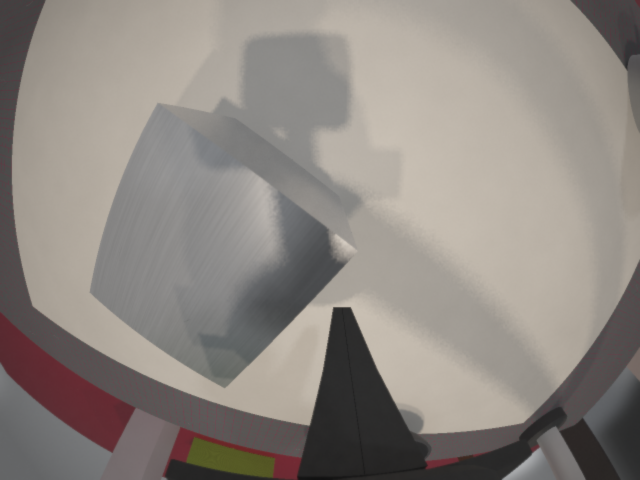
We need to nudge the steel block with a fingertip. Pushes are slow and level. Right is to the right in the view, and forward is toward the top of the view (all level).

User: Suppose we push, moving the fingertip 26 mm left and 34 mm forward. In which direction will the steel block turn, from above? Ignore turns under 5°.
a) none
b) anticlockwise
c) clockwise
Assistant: b
